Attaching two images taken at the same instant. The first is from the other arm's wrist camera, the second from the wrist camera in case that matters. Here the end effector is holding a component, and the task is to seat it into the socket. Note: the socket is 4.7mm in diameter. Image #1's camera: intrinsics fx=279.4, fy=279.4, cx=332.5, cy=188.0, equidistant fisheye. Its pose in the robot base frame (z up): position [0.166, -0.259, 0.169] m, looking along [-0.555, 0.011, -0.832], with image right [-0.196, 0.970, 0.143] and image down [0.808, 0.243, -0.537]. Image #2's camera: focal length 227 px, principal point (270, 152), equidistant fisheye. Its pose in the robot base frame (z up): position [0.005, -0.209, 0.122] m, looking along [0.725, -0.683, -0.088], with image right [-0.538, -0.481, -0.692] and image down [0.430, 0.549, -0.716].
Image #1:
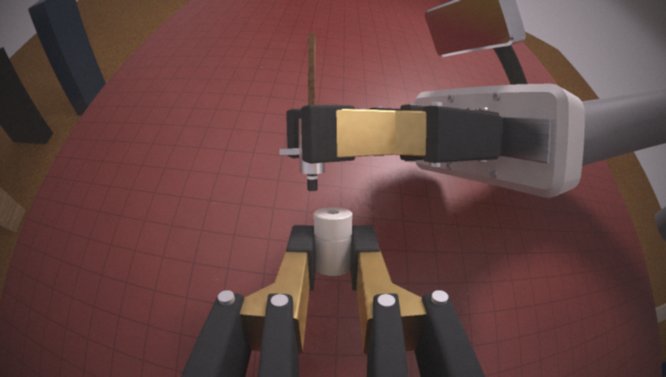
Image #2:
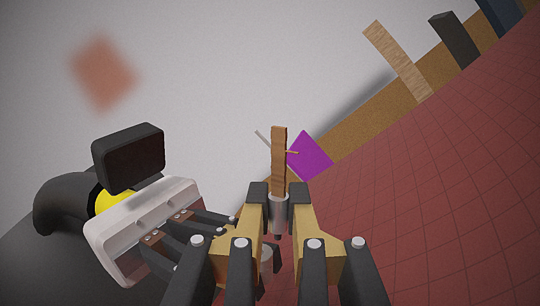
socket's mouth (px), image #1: (333, 212)
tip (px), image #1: (312, 190)
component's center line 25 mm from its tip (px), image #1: (311, 126)
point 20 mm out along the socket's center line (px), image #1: (333, 159)
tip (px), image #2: (277, 238)
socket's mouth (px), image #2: (259, 252)
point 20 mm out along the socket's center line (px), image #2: (258, 225)
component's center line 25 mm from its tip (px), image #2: (278, 200)
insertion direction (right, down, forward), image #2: [0.01, 0.92, 0.39]
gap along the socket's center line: 7.0 mm
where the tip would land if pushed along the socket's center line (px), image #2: (277, 246)
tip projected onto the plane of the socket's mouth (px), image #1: (312, 207)
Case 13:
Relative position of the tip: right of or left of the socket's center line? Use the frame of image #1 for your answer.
left
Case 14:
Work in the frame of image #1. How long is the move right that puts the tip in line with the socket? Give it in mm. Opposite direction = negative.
7.8
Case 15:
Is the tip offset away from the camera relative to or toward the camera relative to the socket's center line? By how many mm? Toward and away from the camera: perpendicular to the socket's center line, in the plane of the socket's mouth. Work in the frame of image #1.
away, 7.2 mm
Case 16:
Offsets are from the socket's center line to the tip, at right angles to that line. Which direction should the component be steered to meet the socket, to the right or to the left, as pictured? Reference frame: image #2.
It should be steered to the left.
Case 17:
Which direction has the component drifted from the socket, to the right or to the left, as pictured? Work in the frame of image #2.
It has drifted to the right.
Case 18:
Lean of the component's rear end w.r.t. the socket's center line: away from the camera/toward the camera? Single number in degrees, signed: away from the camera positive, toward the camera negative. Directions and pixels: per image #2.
0
